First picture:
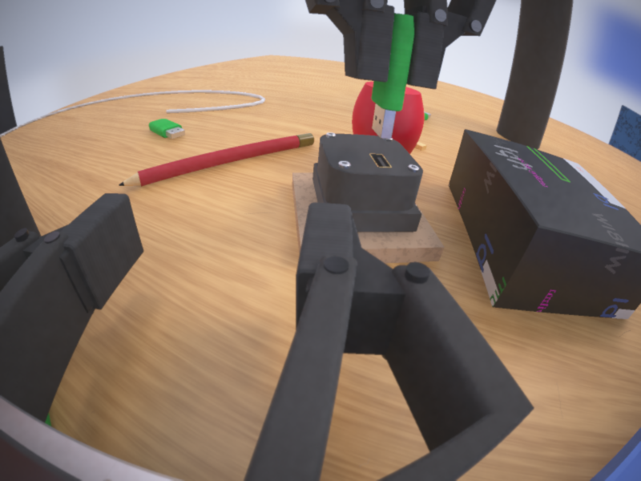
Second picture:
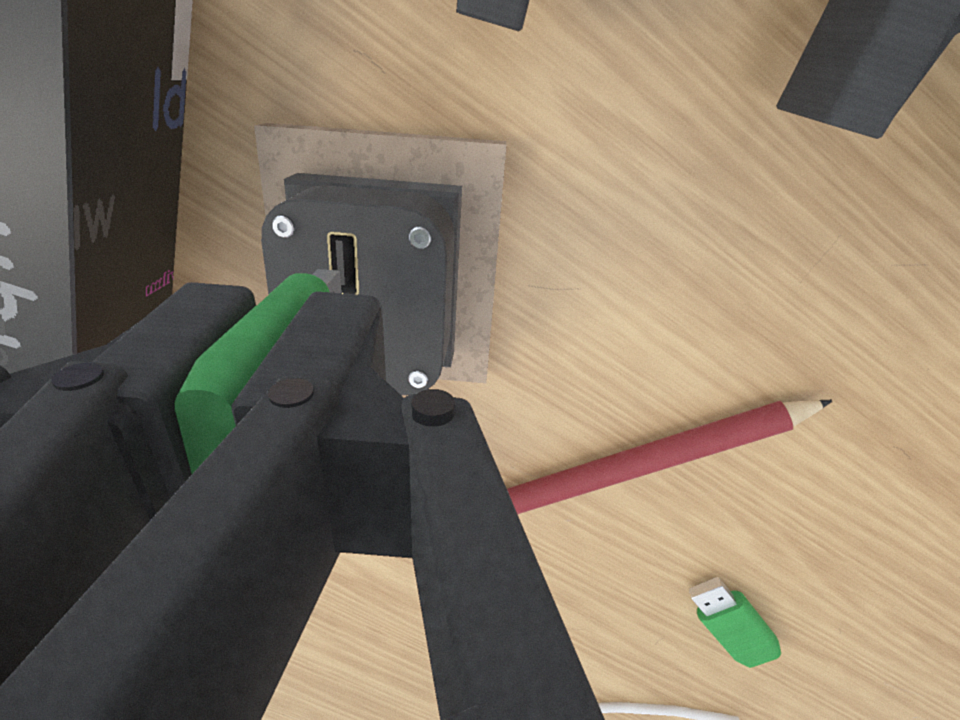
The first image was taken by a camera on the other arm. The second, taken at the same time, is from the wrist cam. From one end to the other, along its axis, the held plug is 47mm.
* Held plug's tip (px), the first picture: (381, 133)
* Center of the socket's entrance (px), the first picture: (380, 160)
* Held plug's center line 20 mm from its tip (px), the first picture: (388, 85)
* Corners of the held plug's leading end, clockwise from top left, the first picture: (371, 128), (382, 129), (391, 139), (380, 138)
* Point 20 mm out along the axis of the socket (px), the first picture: (388, 112)
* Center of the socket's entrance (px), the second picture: (343, 264)
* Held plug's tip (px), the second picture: (330, 298)
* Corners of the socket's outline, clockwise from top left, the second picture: (329, 233), (354, 235), (357, 294), (333, 292)
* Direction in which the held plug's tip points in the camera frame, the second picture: [0.05, -0.48, 0.88]
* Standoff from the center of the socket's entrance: 10 mm
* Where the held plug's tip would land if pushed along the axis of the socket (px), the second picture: (345, 281)
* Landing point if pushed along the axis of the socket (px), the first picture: (377, 156)
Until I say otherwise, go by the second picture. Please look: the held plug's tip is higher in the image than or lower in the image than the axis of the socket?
Lower
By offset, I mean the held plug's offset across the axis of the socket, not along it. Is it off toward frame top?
No
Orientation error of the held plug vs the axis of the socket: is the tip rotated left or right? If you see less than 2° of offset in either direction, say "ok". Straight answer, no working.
ok
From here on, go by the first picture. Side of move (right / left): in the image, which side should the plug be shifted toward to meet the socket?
Right
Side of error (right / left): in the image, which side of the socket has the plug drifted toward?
Left
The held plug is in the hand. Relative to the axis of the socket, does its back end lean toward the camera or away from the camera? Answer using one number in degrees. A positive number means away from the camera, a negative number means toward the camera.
0
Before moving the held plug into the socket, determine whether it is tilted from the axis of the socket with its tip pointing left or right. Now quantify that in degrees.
0°
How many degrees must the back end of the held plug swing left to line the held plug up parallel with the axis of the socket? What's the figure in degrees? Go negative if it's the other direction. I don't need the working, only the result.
0
